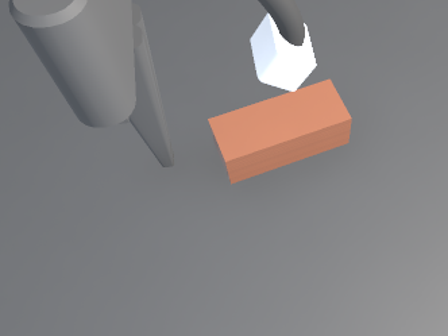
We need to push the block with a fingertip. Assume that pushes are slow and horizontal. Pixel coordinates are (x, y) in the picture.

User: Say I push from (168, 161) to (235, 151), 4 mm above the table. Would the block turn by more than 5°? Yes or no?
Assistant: No

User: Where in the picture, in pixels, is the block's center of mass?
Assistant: (280, 131)
